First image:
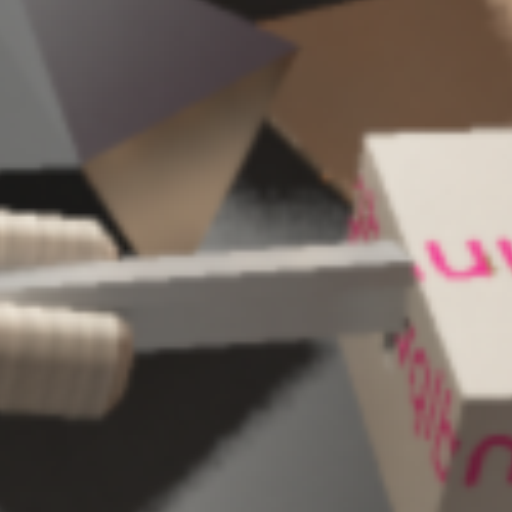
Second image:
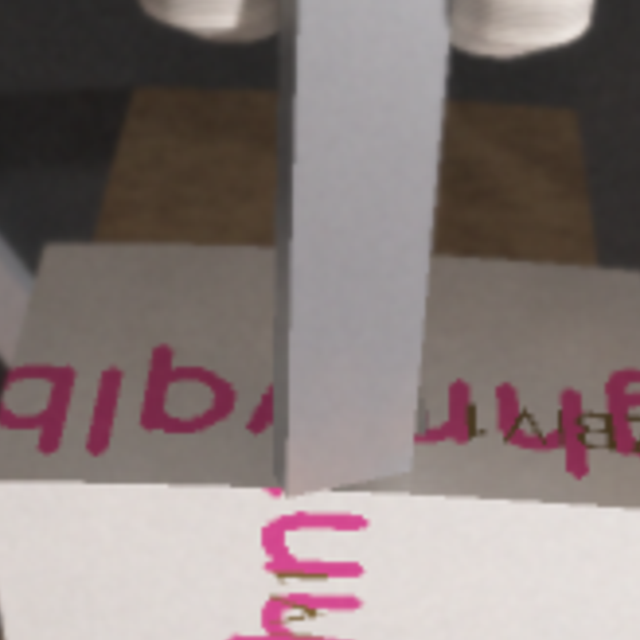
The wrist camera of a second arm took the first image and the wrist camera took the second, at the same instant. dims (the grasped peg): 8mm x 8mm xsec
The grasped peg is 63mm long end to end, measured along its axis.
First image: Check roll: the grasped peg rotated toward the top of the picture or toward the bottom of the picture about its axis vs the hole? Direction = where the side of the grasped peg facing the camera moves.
up
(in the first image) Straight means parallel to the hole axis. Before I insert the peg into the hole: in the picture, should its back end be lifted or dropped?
Lifted
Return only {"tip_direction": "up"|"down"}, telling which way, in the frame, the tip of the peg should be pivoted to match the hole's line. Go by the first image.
{"tip_direction": "down"}
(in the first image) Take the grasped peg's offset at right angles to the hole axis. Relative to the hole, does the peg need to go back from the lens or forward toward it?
Back from the lens, 5 mm.
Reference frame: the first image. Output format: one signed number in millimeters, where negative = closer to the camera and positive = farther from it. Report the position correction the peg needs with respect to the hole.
5
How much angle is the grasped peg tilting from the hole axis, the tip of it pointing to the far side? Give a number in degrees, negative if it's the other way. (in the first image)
-1
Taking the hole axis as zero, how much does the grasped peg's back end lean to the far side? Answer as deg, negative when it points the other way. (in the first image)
1
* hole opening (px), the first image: [392, 328]
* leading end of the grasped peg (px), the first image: [402, 289]
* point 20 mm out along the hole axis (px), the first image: [200, 335]
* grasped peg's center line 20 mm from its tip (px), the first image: [204, 303]
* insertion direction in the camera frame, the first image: [1.00, -0.04, 0.04]
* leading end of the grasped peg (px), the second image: [326, 445]
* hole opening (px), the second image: [355, 386]
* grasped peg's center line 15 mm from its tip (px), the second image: [334, 241]
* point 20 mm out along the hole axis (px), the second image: [374, 120]
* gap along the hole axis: 0 mm
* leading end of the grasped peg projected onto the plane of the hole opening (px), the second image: [326, 448]
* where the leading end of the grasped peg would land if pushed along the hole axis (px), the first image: [405, 289]
